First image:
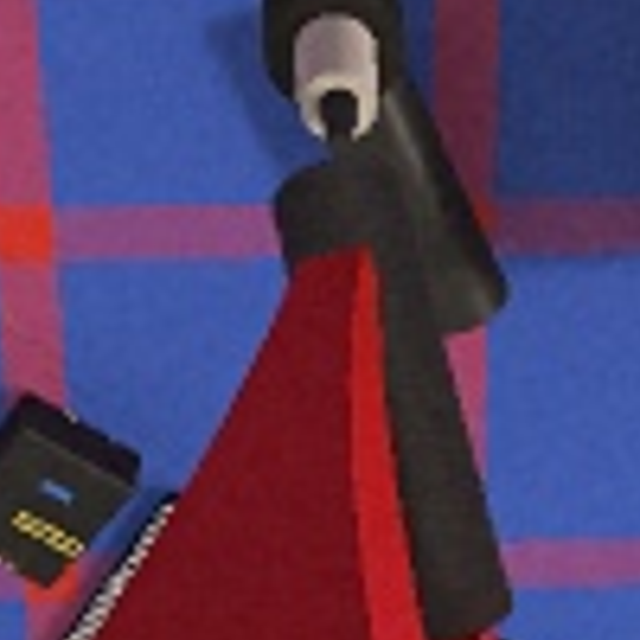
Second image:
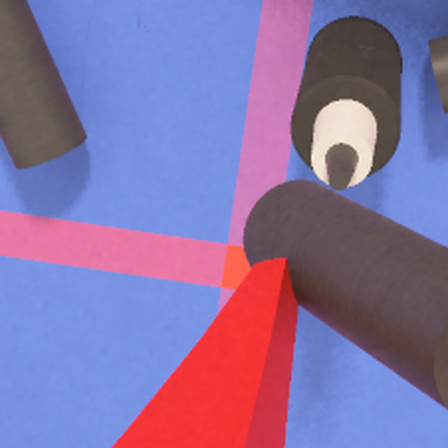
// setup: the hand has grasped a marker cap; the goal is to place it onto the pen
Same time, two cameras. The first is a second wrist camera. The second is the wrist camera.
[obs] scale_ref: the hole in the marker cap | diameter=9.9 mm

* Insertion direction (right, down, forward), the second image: [-0.04, -0.25, 0.97]
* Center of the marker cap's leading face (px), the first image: (336, 192)
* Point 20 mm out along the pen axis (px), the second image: (330, 246)
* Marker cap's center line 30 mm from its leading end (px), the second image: (429, 313)
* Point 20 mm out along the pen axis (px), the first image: (348, 256)
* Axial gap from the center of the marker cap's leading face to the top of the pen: 15.8 mm

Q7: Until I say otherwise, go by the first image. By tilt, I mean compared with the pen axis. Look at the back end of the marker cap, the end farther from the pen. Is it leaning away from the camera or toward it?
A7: Away

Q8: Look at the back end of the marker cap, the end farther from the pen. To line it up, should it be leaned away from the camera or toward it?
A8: Toward it
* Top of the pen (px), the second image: (339, 180)
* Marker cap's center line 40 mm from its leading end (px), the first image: (438, 605)

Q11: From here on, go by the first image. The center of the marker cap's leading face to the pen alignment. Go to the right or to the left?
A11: Right
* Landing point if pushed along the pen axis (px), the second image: (303, 182)

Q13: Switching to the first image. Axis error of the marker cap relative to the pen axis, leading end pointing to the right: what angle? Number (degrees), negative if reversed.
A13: -9

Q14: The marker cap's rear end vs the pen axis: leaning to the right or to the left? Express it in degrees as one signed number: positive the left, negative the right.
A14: -9

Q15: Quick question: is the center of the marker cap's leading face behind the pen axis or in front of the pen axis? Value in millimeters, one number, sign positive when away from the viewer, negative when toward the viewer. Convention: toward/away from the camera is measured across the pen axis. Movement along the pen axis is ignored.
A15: -4.1

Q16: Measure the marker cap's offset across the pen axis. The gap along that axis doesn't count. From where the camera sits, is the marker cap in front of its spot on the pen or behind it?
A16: in front
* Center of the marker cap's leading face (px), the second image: (293, 233)
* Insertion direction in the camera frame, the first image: [-0.05, -0.53, 0.85]
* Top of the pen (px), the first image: (340, 146)
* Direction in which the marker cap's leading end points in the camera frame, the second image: [-0.50, -0.12, 0.86]
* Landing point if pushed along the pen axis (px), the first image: (331, 108)
